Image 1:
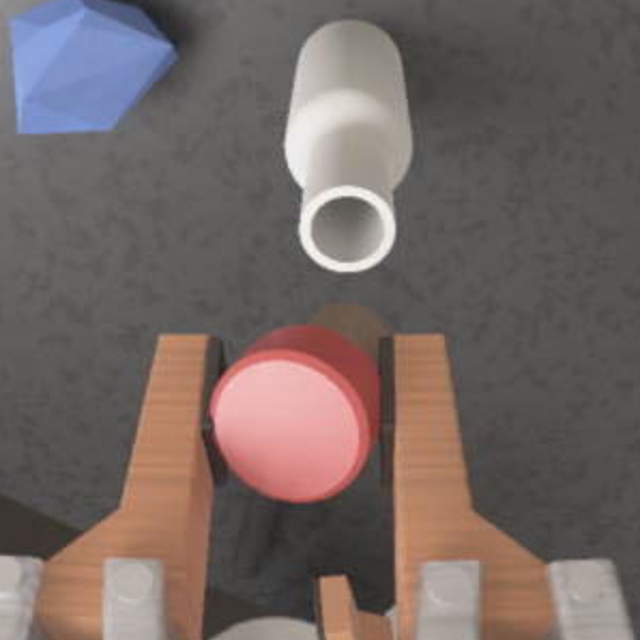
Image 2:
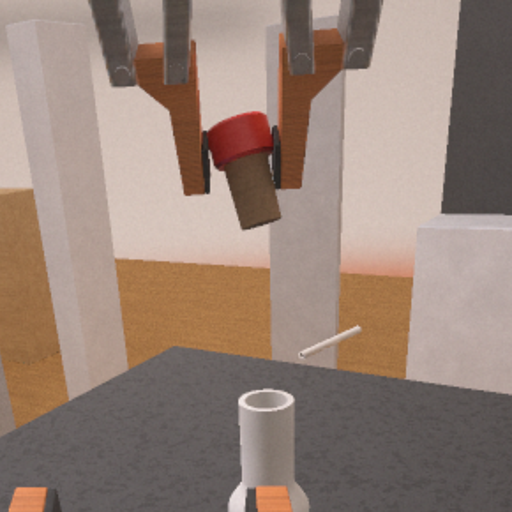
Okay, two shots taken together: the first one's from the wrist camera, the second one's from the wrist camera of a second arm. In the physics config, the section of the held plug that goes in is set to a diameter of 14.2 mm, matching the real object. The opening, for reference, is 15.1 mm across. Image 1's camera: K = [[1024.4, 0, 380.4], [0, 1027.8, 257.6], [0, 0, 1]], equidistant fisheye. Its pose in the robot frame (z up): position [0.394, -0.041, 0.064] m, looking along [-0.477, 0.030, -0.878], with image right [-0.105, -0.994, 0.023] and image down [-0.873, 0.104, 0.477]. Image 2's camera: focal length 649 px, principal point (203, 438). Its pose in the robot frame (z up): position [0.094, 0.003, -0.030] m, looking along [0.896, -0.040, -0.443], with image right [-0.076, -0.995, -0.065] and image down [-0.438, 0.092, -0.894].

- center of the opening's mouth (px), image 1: (347, 230)
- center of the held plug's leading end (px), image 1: (346, 346)
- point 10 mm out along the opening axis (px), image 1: (347, 253)
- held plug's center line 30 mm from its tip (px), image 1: (289, 426)
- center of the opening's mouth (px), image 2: (266, 400)
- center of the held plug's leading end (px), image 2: (261, 224)
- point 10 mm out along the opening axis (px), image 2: (265, 373)
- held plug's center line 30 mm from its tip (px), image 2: (236, 128)
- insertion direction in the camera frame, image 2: [0.06, 0.89, 0.44]
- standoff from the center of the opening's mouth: 57.6 mm
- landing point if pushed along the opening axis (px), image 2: (265, 388)
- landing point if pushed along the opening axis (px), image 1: (348, 183)
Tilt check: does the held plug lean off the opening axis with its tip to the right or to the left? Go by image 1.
right
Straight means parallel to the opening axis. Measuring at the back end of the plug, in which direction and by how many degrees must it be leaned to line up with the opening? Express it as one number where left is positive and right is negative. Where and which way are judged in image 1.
-13°
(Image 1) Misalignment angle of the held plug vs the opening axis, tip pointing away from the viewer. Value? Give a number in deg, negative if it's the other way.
14
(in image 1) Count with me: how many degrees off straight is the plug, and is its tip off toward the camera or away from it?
14 degrees, away from the camera.
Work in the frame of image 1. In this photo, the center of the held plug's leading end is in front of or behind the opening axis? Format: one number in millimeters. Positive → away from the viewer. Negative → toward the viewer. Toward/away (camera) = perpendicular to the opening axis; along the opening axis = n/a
-10.2
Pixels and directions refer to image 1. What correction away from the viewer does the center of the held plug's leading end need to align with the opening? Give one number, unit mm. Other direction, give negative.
10.2
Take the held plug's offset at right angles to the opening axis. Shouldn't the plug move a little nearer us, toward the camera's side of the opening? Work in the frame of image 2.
Yes
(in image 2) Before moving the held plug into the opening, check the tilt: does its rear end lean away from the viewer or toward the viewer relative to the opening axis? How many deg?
away, 14 degrees
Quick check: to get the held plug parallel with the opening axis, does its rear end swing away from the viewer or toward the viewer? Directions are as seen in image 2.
toward
